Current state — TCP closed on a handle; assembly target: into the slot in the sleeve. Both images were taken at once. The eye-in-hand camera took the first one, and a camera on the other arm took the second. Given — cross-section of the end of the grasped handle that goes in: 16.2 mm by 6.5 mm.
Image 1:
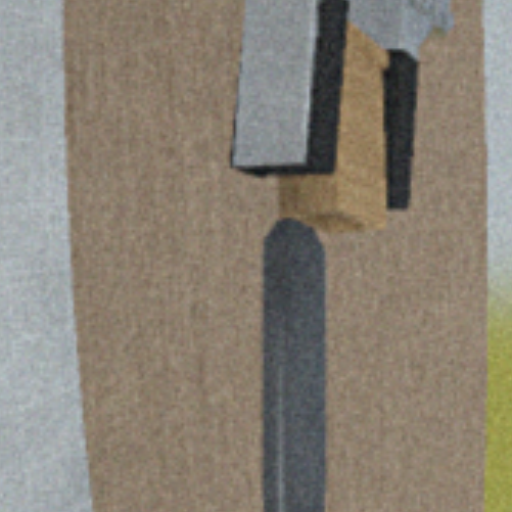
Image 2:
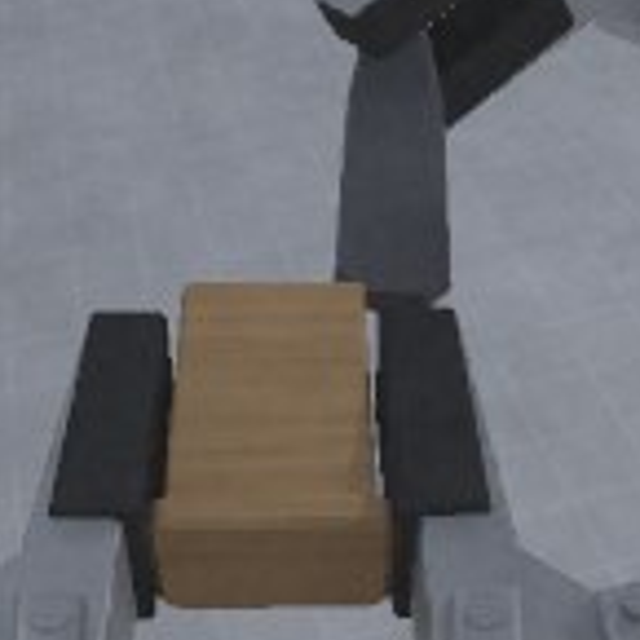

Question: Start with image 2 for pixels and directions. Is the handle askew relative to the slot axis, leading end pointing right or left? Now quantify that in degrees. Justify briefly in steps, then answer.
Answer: Leading end at [392, 302]
50 mm back along its center line: [395, 96]
If it were straight, that would be at [372, 101]
The difference has a component of 22.9 px right
At about 6.0 px/mm, that's 22.9 / 6.0 = 3.8 mm
Its tail end leans asin(3.8 / 50) = 4° that way, so its leading end points left
=> 4° left
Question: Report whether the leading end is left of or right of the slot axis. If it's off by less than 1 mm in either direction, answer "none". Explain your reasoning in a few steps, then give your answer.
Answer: Leading end at [392, 302], slot at [274, 319]
Gap along the axis ≈ 3.0 mm
Pushed straight in, it lands at [393, 318]
Its miss has a component of 119.7 px right
Scale that way ≈ 7.58 px/mm
Offset = 119.7 / 7.58 = 15.8 mm
=> right
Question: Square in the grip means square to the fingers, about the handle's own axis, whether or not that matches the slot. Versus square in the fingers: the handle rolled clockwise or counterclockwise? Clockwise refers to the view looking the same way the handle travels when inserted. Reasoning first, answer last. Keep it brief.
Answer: Across its leading end, its midline runs from [356, 300] to [427, 304]
Square in the fingers, that would run from [360, 314] to [424, 291]
So it's rolled about 30° counterclockwise
=> counterclockwise
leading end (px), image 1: [295, 224]
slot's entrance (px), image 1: [334, 223]
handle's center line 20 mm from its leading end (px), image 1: [294, 331]
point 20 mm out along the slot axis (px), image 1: [336, 321]
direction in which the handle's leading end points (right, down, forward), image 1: [0.00, -1.00, 0.08]
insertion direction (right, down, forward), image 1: [-0.02, -1.00, 0.00]
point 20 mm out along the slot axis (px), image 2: [275, 225]
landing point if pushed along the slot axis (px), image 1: [295, 208]
